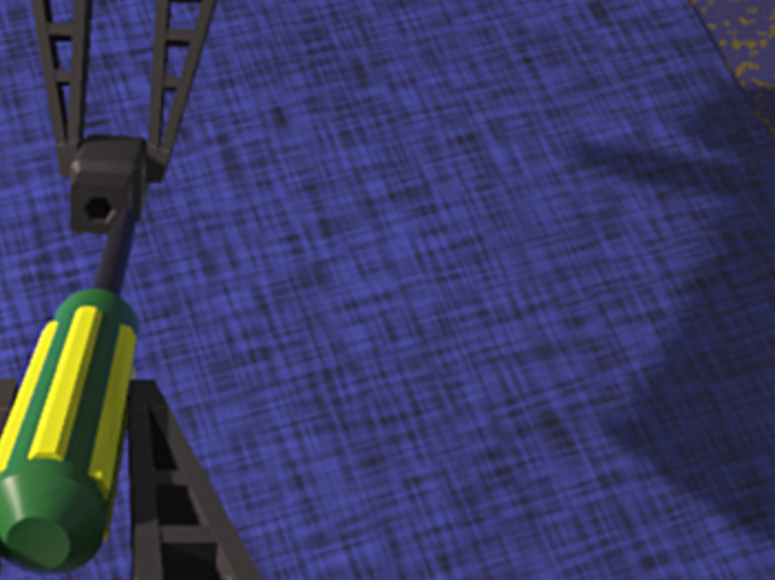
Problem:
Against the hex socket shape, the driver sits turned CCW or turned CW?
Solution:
CCW
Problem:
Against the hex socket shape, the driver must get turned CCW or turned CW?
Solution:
CW
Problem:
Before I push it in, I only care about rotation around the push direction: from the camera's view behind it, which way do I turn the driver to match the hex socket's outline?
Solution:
Clockwise
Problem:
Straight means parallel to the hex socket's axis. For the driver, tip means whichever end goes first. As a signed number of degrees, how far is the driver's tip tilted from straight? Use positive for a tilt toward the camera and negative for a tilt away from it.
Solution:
-6.0°
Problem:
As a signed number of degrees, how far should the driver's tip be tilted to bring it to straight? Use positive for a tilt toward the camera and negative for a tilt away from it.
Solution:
+6.0°
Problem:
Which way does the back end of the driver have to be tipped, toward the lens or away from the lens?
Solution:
Away from the lens
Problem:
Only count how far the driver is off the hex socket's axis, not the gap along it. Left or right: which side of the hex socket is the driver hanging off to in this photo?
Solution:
right
